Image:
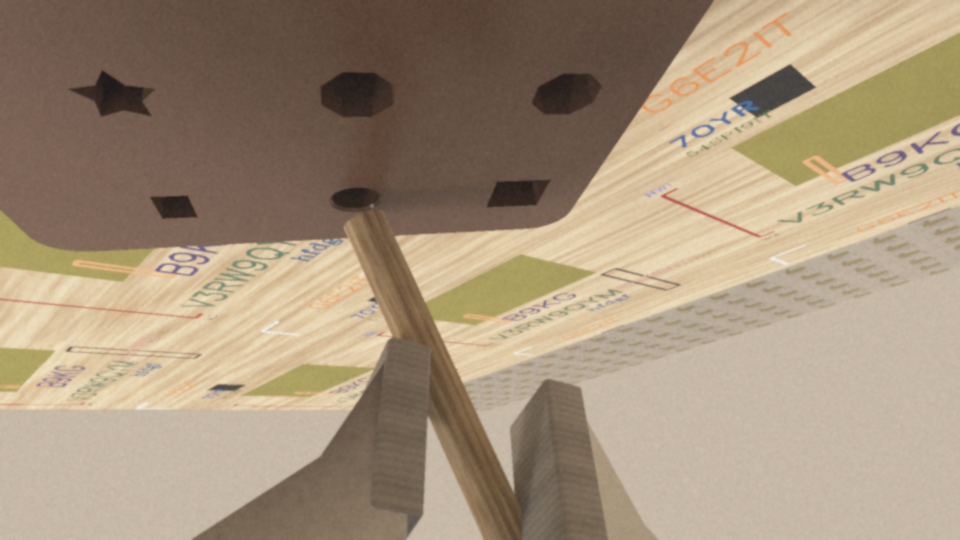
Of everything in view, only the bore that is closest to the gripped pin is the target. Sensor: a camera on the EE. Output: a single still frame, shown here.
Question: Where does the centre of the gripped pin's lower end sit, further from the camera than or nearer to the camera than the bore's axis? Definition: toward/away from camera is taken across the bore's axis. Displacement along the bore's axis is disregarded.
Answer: further
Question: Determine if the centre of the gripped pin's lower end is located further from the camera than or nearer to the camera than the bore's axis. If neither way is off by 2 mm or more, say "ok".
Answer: ok
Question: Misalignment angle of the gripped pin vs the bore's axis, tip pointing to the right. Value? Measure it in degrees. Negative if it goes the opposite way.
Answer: -18
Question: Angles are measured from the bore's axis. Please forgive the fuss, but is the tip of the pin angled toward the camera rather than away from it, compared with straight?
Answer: Yes
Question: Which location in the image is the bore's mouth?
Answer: (355, 200)
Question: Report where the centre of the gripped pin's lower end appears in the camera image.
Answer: (363, 220)
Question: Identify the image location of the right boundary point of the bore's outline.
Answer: (379, 198)
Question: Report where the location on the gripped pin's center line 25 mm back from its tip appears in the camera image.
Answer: (424, 353)
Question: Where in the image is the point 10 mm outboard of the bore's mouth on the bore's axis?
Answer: (360, 254)
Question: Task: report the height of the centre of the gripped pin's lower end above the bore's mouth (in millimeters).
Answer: 3 mm
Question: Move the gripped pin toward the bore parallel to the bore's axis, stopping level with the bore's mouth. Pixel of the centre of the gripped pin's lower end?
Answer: (362, 204)
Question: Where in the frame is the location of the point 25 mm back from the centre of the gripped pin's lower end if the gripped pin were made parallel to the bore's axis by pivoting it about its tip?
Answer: (376, 364)
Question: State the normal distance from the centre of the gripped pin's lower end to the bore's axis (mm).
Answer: 2 mm
